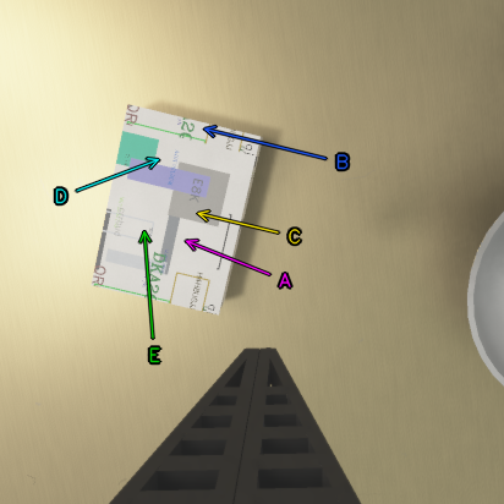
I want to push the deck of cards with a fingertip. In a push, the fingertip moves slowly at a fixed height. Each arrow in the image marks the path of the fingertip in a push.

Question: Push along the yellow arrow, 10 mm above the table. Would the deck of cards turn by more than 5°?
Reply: No
